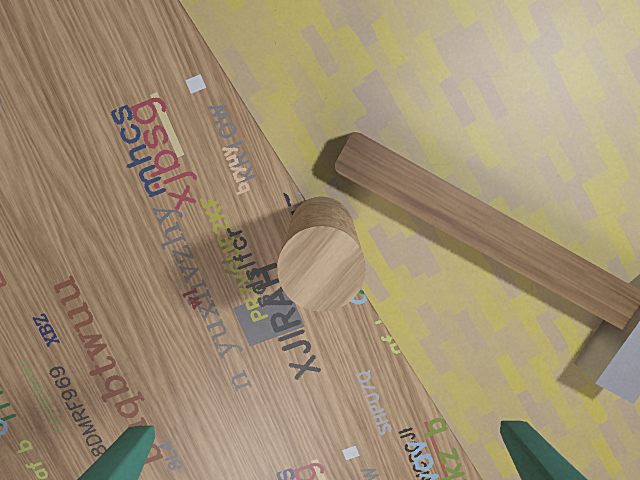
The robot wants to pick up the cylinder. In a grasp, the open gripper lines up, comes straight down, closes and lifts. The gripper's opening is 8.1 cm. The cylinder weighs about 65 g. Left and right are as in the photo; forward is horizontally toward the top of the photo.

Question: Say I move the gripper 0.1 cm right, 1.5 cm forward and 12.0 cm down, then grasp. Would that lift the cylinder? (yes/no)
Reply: yes
